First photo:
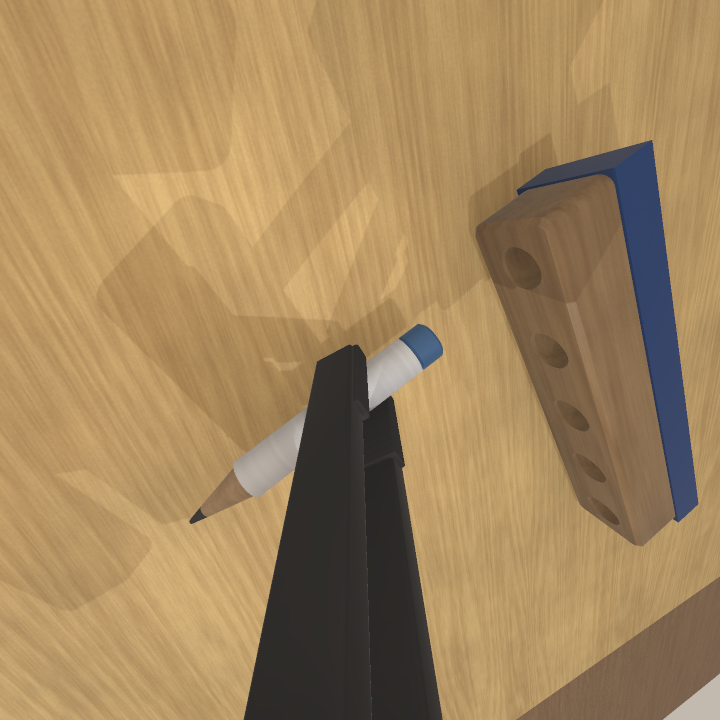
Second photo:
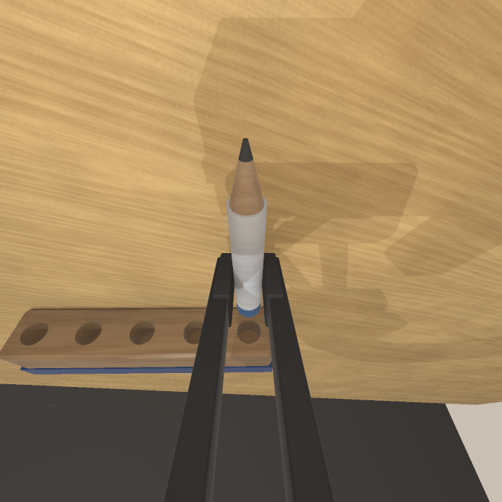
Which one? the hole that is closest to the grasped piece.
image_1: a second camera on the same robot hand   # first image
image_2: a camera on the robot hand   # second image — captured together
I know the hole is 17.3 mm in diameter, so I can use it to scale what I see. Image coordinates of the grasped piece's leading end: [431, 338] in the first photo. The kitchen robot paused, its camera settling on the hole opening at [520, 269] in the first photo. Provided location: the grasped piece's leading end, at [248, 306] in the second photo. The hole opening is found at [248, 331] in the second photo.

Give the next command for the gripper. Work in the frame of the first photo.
It's lined up and straight, so guide it straight in.
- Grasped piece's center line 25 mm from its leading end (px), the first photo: [372, 383]
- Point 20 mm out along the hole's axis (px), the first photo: [477, 301]
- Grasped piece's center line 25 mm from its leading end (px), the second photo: [248, 284]
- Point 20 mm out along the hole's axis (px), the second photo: [248, 320]
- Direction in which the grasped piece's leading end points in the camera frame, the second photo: [0.00, 0.64, 0.77]
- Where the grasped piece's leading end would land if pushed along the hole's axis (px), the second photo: [248, 333]
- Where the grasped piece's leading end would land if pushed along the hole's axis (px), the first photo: [523, 269]
